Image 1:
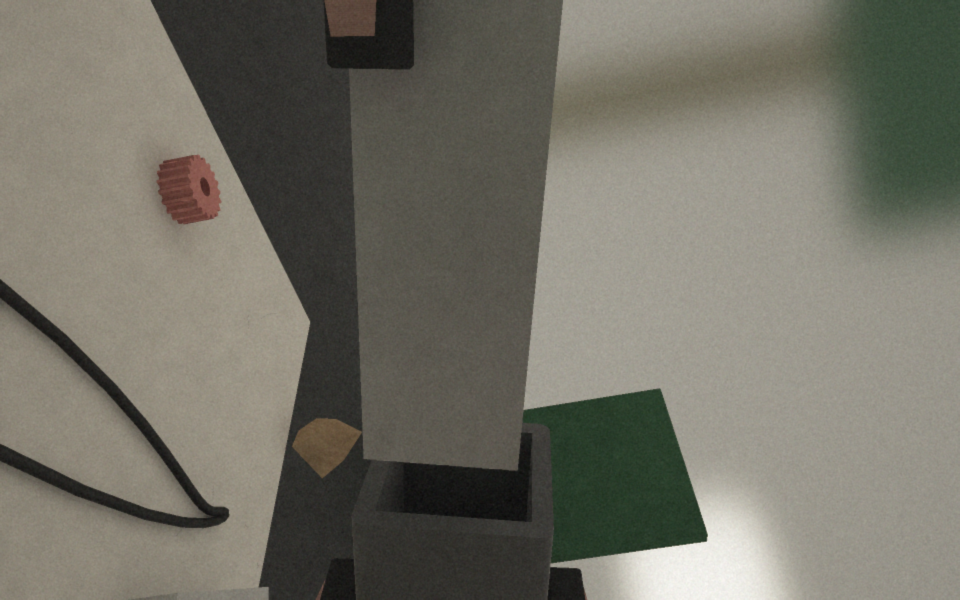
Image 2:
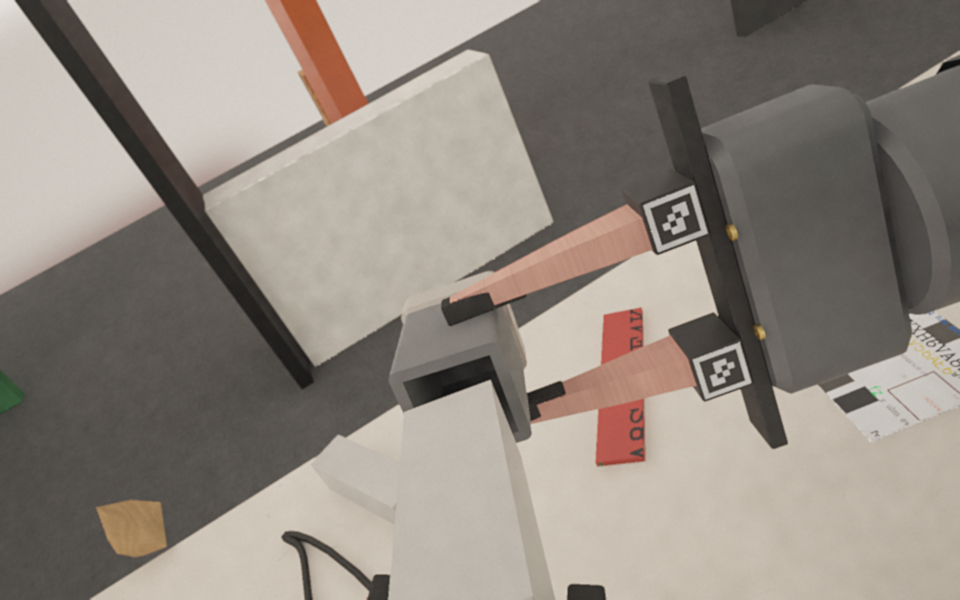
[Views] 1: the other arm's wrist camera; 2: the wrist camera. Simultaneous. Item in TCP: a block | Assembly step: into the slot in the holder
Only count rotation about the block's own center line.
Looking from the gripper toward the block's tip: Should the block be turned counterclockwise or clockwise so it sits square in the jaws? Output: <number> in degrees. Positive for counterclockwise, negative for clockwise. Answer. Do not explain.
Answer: -21
